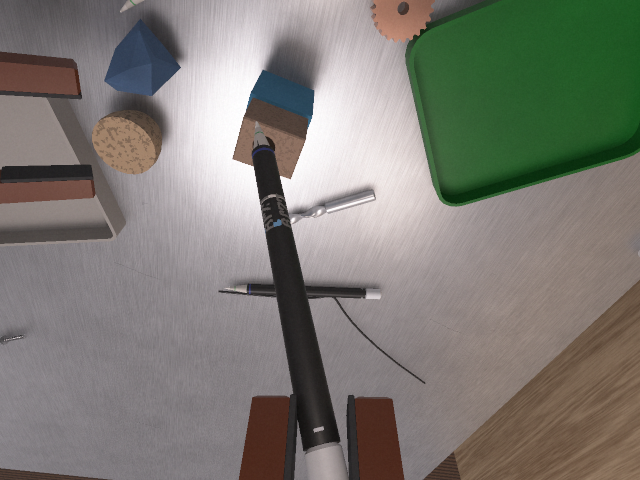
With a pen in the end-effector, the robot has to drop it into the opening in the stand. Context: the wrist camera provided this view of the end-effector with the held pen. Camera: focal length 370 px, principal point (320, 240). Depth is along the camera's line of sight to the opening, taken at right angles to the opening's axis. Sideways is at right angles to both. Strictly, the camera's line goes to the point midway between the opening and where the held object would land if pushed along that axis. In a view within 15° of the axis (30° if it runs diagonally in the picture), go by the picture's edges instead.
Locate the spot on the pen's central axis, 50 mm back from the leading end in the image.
(273, 206)

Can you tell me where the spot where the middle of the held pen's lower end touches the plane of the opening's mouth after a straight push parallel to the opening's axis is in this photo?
(259, 116)

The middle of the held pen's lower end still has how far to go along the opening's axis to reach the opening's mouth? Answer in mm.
7.3 mm

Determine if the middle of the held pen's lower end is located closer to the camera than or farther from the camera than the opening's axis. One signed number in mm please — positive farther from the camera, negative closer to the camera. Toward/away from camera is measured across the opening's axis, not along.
-13.2

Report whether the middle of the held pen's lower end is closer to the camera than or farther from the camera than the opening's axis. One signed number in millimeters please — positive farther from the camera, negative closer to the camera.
-13.2

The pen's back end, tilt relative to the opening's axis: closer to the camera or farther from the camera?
Farther

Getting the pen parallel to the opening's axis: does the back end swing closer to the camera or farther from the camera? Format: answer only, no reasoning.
Closer

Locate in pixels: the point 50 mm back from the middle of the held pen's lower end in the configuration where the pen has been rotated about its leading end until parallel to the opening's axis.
(234, 176)

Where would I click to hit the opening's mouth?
(263, 146)

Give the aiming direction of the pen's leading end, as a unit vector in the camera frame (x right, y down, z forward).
[-0.22, -0.79, 0.57]

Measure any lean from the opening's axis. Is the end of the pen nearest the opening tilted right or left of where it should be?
left

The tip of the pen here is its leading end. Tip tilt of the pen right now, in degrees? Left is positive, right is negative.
+19°

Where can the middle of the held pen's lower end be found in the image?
(256, 122)
